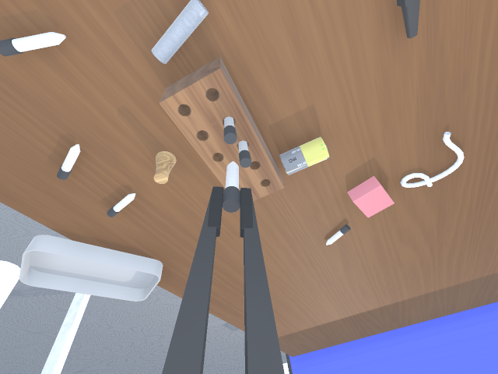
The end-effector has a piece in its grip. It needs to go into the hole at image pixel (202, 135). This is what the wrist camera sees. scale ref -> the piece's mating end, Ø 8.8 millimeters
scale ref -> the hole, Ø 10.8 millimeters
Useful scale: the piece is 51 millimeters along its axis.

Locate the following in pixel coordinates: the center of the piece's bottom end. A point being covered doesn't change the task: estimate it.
(233, 162)
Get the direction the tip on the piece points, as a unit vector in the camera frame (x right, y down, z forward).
[-0.03, -0.59, 0.81]
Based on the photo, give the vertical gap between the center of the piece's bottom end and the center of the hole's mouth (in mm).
51.3 mm
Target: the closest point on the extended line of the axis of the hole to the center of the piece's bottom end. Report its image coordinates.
(200, 169)
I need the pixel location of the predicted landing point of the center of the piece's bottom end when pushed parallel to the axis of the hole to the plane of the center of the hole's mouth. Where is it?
(230, 129)
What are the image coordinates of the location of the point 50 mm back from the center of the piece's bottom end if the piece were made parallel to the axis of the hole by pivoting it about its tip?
(237, 210)
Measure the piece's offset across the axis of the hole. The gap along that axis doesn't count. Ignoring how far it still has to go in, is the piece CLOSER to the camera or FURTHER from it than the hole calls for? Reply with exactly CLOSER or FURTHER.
CLOSER
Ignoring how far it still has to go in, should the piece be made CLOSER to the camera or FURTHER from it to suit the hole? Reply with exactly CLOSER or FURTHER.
FURTHER
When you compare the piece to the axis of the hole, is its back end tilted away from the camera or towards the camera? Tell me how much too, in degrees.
Towards, 5.3 degrees
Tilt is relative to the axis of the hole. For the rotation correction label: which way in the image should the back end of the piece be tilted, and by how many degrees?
Right, 4.6°
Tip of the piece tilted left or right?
Right
